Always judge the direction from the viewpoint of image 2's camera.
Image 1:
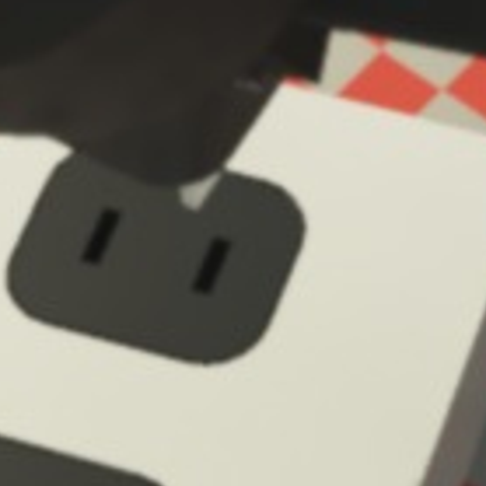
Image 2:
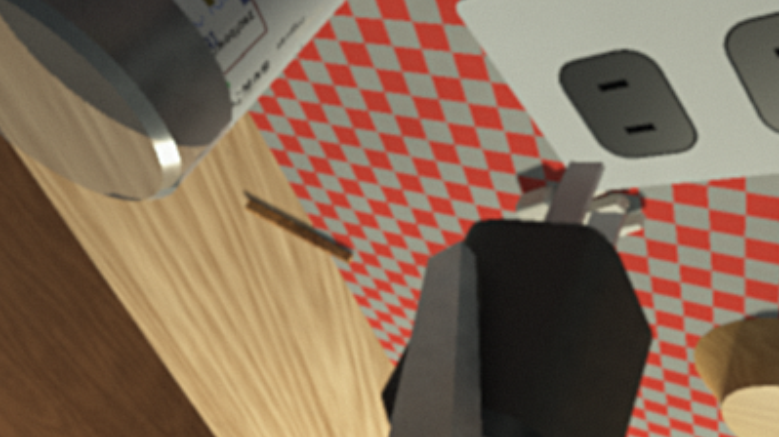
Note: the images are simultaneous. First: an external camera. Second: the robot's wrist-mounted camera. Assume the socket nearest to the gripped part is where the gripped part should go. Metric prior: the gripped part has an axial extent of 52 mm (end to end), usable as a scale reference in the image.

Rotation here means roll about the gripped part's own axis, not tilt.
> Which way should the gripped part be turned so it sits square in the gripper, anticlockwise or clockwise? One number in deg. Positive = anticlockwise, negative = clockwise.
13
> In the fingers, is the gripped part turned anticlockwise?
no
